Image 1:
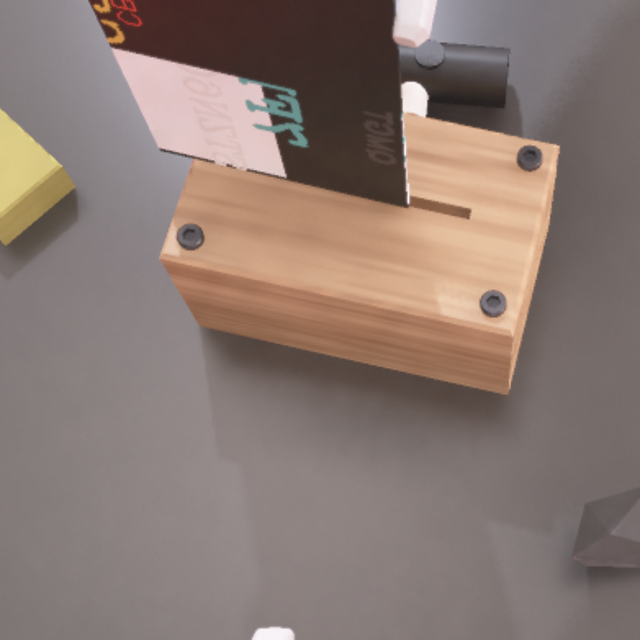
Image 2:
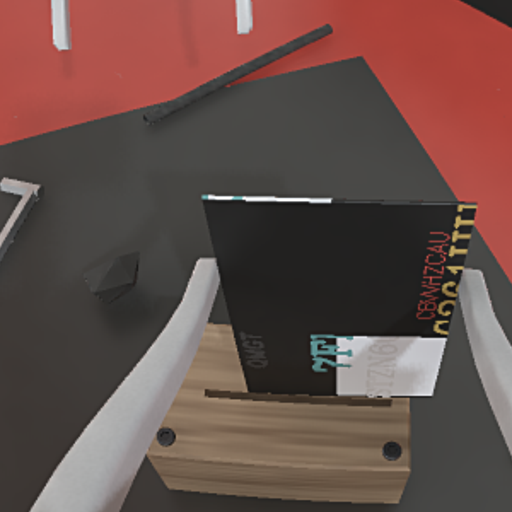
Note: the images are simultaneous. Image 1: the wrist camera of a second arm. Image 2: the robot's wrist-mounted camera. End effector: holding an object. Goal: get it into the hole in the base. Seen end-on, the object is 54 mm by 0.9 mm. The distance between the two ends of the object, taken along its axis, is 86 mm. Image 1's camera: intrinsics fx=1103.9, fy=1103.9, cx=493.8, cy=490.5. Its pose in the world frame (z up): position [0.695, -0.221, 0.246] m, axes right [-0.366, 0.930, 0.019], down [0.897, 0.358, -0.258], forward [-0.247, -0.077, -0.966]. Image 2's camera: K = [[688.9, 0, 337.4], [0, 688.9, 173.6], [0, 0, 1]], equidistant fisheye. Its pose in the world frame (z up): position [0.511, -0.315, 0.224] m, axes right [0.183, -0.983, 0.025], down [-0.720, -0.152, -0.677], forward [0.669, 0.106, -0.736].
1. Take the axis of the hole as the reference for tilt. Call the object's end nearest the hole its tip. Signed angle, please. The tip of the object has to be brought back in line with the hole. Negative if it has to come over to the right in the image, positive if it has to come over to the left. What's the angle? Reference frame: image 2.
1.6°
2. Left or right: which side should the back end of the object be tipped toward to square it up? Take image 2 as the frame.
Right
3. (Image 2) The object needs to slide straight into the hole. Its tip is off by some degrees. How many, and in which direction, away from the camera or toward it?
1.5 degrees, toward the camera.
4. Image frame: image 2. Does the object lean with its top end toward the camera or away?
away
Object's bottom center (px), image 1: (284, 178)
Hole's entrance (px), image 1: (343, 186)
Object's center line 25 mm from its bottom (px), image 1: (266, 112)
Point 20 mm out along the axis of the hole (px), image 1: (331, 132)
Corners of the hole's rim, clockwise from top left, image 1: (218, 153), (472, 208), (469, 219), (215, 164)
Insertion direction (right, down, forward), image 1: [-0.02, 0.26, 0.97]
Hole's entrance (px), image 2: (297, 399)
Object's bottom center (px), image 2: (339, 395)
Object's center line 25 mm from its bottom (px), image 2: (339, 354)
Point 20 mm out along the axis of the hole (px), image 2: (296, 369)
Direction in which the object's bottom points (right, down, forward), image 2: [0.00, 0.70, 0.72]
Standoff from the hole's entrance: 1.0 mm
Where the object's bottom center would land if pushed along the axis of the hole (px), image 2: (339, 396)
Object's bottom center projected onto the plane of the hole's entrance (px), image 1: (285, 180)
